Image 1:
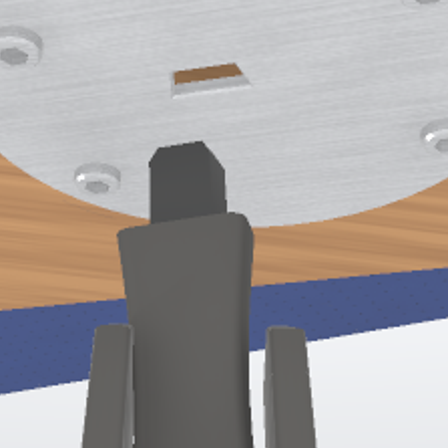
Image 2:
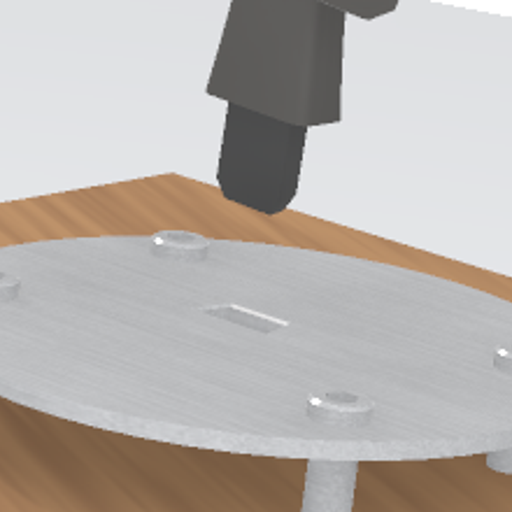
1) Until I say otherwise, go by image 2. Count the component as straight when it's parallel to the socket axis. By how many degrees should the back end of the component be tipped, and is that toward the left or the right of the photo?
2°, toward the left.

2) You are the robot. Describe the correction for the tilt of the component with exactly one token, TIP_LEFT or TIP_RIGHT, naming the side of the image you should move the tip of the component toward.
TIP_RIGHT

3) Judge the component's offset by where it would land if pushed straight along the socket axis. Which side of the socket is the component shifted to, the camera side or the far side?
The far side, 3.6 mm.

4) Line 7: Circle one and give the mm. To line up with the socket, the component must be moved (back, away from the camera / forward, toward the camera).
Forward, toward the camera, 3.6 mm

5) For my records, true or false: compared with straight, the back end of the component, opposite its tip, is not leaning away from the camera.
True
